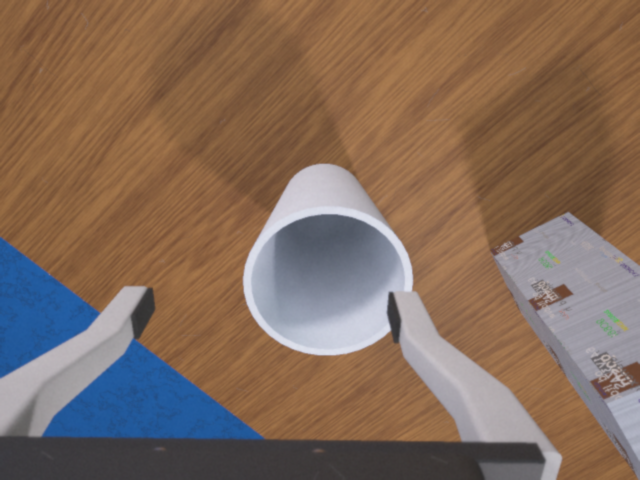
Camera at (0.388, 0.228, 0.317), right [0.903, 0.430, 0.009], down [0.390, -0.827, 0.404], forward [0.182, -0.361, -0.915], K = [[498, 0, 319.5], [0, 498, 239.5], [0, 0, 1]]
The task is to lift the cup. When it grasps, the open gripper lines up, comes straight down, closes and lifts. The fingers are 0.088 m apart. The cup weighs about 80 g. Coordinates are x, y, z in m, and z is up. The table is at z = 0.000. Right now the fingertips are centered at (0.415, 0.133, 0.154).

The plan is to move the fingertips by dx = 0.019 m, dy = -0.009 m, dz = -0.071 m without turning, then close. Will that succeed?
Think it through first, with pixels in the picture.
Open fingertips: (223, 255) and (391, 259)
Their height above the table: 0.083 m
Way in: a finger hits the cup at (405, 280).
Answer: No

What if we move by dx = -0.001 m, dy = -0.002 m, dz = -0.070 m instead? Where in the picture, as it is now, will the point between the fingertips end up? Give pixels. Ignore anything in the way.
(278, 230)

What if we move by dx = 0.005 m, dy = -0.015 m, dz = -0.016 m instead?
(271, 313)
